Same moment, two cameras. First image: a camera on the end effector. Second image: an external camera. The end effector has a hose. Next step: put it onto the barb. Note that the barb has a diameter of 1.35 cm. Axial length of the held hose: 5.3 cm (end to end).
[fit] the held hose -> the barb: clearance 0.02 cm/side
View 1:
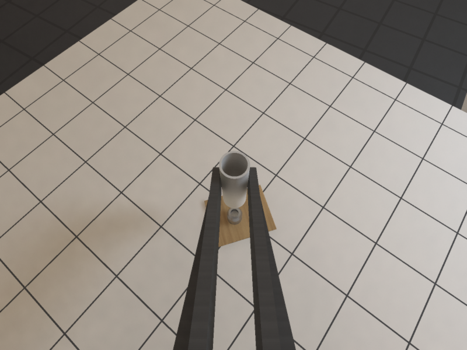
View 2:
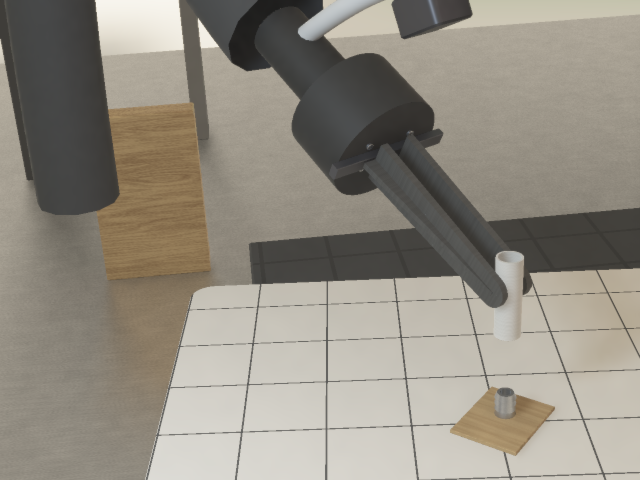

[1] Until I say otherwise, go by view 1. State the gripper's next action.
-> It's lined up and straight, so push it straight on.
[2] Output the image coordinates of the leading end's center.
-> [234, 197]
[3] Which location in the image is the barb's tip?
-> [234, 212]
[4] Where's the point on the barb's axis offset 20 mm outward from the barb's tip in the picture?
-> [234, 206]
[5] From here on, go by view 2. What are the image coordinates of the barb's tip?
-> [505, 392]
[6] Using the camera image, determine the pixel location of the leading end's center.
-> [507, 334]
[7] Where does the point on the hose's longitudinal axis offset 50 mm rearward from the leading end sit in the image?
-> [509, 260]
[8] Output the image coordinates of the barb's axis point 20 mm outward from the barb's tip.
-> [506, 364]
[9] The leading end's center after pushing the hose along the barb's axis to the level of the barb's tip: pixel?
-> [505, 391]
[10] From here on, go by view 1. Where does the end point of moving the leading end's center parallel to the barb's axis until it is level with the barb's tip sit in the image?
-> [234, 212]
